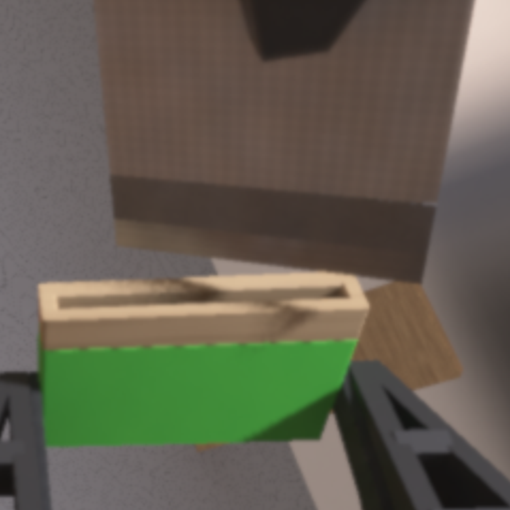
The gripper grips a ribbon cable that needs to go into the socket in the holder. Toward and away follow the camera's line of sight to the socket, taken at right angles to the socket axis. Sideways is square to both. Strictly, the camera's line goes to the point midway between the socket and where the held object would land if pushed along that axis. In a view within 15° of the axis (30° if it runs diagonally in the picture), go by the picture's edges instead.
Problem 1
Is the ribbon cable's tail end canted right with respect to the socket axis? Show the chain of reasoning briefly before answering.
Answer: Leading end at (259, 261)
20 mm back along its center line: (264, 100)
If it were straight, that would be at (297, 102)
The difference has a component of 32.2 px left
At about 12.14 px/mm, that's 32.2 / 12.14 = 2.7 mm
Its tail end leans asin(2.7 / 20) = 8° that way, so its leading end points right
So: no

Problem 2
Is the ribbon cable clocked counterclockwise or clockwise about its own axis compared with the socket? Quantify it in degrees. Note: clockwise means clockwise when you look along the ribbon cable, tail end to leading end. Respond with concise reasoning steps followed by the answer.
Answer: Across its leading end, its midline runs from (120, 243) to (417, 280)
Matched to the socket, that would run from (118, 278) to (406, 242)
So it's rolled about 22° clockwise
So: 22 degrees clockwise

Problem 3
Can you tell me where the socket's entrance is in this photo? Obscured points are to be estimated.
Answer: (198, 295)

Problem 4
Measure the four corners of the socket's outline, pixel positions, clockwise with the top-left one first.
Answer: (56, 294), (341, 284), (347, 296), (57, 307)

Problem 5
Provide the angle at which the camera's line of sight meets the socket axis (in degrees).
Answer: 43

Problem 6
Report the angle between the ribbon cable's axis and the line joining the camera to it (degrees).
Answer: 46

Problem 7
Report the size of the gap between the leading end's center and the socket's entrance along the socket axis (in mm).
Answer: 5.0
